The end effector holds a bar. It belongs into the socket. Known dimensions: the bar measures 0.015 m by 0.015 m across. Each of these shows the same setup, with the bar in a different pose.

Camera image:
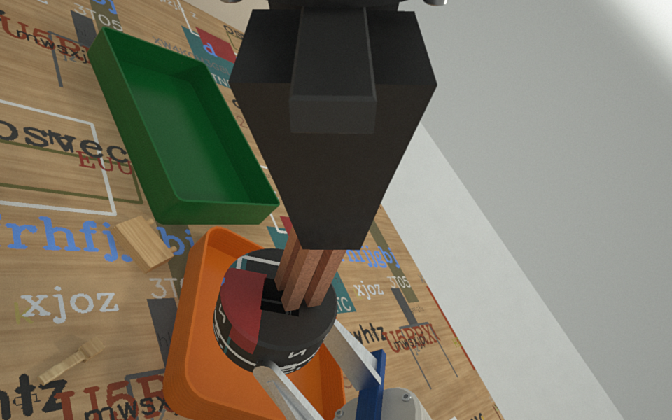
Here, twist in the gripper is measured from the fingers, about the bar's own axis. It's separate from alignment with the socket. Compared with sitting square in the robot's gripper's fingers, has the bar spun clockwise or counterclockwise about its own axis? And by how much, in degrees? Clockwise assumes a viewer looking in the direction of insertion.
21.9 degrees counterclockwise

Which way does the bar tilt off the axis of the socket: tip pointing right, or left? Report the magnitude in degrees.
2.1 degrees right

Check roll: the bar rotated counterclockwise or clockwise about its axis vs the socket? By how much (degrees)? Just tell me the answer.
21.9 degrees counterclockwise
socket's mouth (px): [281, 296]
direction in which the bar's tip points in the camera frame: [-0.28, 0.69, 0.67]
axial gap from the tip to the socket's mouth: 2 mm

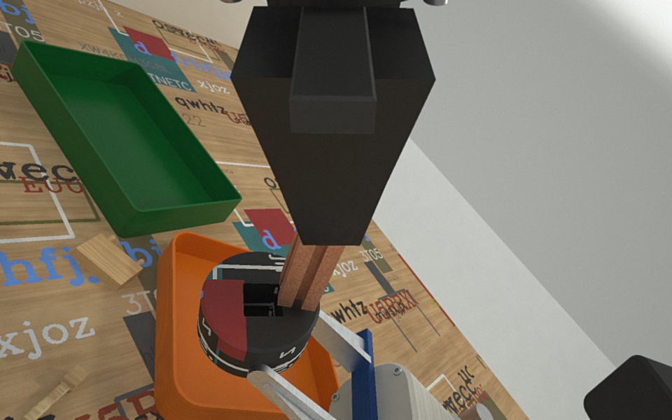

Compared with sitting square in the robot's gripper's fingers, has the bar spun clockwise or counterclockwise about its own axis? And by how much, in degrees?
0.0 degrees

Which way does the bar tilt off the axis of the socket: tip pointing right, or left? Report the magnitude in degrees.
0.9 degrees left

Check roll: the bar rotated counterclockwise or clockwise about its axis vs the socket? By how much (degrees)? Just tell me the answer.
9.9 degrees clockwise
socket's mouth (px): [262, 299]
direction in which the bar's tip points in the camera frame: [-0.28, 0.69, 0.67]
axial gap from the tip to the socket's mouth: 5 mm

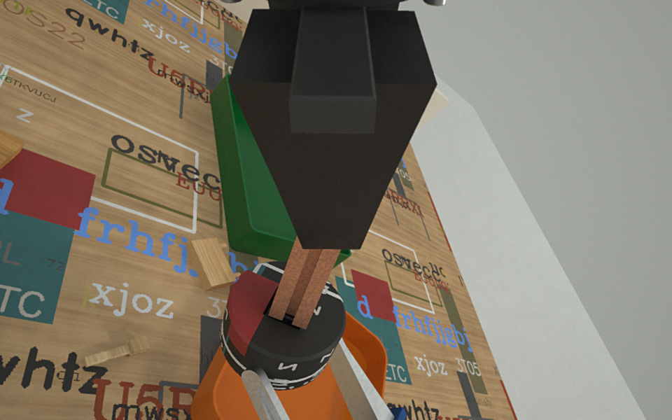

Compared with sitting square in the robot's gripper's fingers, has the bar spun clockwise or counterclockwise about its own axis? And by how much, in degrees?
13.5 degrees clockwise

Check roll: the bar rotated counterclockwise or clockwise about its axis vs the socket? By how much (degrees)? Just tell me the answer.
4.4 degrees counterclockwise
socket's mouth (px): [287, 307]
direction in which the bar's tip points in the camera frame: [-0.32, 0.78, 0.54]
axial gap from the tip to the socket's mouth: 3 mm

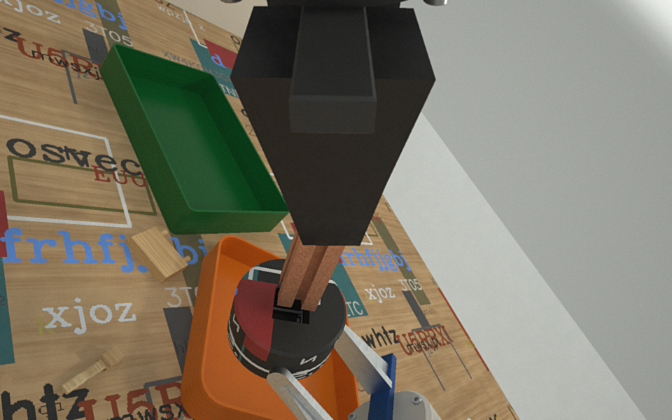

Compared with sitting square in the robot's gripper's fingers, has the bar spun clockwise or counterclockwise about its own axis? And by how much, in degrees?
0.0 degrees

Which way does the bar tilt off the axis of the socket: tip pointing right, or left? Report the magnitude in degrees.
0.0 degrees

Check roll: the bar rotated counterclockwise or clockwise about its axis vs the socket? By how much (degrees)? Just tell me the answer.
0.0 degrees
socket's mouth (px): [292, 305]
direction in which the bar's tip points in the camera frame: [-0.28, 0.69, 0.67]
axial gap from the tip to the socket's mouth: 10 mm

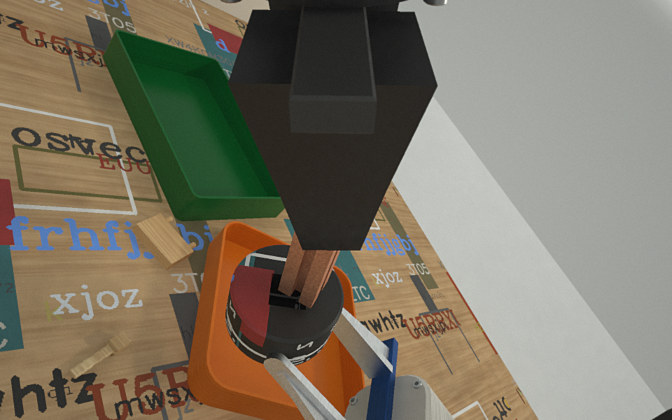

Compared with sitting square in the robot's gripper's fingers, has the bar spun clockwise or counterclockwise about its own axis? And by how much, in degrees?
25.2 degrees clockwise

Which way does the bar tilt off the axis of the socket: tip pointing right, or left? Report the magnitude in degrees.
0.9 degrees right

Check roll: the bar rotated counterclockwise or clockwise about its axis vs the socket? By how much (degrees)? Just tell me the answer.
25.1 degrees clockwise
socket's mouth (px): [288, 291]
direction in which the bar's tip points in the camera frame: [-0.24, 0.64, 0.73]
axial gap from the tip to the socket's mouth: 6 mm
